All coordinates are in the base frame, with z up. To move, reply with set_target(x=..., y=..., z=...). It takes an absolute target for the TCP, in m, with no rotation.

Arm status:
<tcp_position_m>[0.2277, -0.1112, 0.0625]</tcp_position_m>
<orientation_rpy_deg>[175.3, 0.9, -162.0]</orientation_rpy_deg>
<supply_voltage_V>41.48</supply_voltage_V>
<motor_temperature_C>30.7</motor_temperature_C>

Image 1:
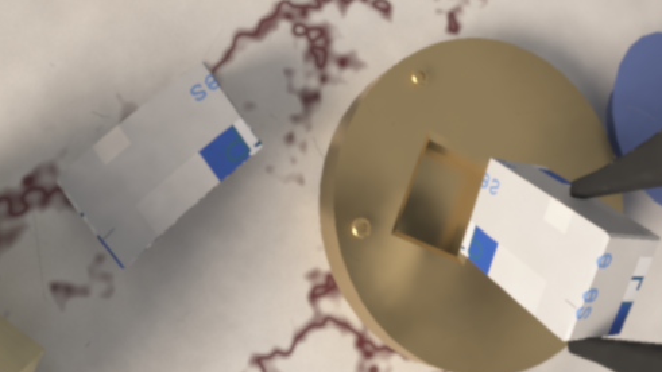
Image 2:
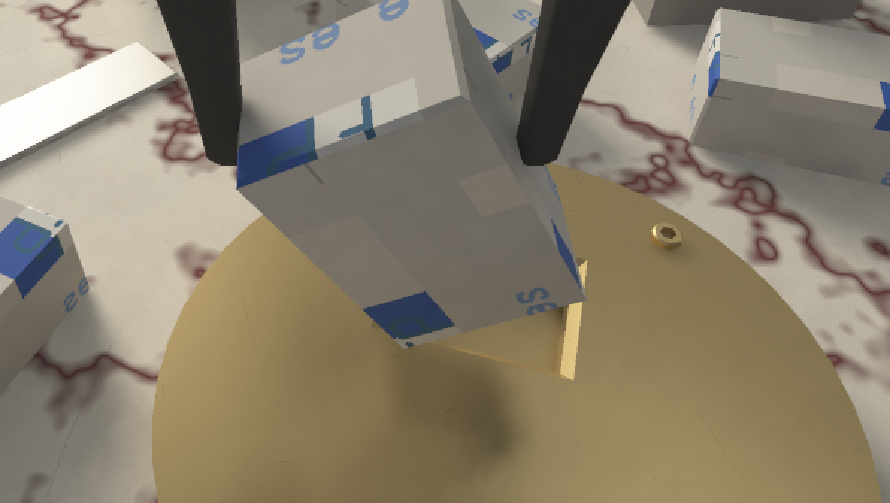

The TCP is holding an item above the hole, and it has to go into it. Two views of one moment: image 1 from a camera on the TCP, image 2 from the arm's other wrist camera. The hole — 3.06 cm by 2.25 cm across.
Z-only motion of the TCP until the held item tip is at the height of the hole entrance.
set_target(x=0.2277, y=-0.1112, z=0.0442)

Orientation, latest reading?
[175.3, 0.9, -162.0]
